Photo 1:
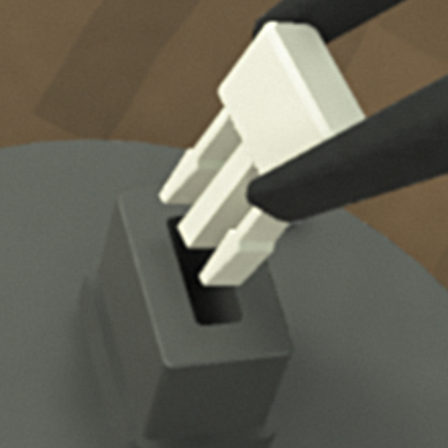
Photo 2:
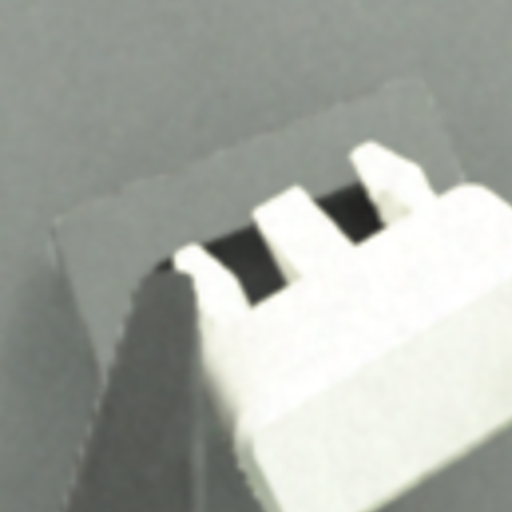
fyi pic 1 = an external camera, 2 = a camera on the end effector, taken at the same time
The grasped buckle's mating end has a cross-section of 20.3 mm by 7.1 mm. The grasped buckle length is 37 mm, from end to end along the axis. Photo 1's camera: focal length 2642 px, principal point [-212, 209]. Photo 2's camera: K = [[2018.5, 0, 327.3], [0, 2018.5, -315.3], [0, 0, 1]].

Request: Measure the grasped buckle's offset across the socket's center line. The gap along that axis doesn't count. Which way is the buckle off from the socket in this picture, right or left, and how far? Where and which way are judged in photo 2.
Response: Right, 0.8 mm
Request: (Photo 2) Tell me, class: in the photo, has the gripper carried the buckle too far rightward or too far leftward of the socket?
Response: It has carried it too far rightward.
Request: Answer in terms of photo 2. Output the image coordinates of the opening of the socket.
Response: [280, 263]
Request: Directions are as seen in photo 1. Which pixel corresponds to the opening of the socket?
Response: [204, 268]
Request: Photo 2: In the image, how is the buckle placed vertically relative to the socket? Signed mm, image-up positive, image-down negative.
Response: +1.9 mm
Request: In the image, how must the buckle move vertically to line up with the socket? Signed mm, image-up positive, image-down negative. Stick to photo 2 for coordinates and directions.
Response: -1.9 mm
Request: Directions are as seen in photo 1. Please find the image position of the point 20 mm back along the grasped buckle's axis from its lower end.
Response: [264, 155]
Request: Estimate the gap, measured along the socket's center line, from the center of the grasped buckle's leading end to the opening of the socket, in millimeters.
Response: 6.4
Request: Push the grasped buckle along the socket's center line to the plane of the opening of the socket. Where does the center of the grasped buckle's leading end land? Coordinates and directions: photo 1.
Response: [192, 262]
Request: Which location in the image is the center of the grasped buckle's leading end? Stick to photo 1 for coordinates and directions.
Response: [199, 239]
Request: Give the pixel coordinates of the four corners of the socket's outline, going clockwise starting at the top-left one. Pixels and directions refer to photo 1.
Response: [164, 217], [211, 212], [244, 321], [196, 327]
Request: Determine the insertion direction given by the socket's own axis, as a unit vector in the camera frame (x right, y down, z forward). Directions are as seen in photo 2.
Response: [-0.05, 0.31, 0.95]
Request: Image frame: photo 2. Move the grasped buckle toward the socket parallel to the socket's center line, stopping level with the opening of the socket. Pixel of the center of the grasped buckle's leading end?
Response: [290, 240]
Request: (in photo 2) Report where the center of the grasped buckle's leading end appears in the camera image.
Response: [292, 236]
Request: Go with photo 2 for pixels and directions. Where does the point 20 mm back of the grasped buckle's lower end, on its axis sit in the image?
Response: [357, 313]
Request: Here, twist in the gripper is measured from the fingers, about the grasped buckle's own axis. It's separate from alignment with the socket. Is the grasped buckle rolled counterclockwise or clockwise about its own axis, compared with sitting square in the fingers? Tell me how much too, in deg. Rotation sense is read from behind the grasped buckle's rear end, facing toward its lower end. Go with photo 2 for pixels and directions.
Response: 22° counterclockwise
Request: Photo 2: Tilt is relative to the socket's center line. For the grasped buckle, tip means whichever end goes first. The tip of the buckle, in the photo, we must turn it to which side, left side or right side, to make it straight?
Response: right
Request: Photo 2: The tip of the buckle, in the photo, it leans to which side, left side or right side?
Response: left
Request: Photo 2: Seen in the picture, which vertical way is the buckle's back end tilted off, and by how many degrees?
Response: Down, 18°
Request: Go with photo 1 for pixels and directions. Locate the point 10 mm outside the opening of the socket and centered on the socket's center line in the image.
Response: [215, 232]
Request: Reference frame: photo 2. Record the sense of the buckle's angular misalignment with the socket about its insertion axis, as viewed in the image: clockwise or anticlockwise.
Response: anticlockwise
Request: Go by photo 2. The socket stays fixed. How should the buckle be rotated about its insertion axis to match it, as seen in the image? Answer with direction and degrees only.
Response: clockwise 8 degrees
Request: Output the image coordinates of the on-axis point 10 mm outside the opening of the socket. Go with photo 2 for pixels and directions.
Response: [284, 259]
